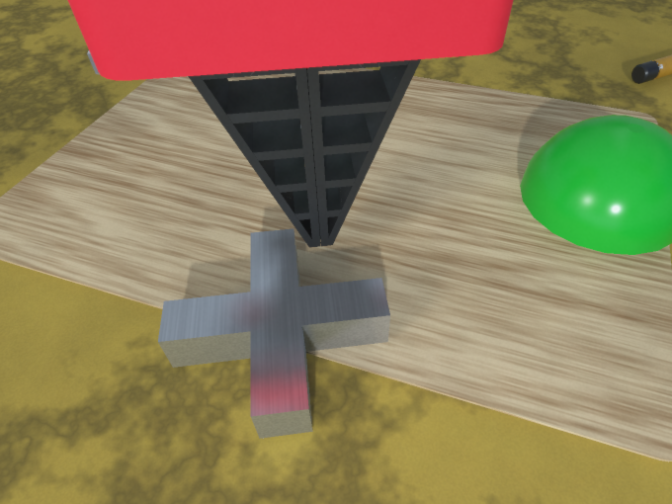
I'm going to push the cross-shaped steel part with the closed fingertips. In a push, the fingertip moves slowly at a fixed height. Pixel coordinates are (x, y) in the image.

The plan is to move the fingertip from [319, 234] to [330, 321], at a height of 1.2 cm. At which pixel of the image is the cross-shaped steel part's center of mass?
[278, 322]

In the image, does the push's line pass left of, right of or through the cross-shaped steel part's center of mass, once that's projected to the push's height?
Right of it

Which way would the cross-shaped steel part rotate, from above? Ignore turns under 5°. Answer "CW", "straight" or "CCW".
CW
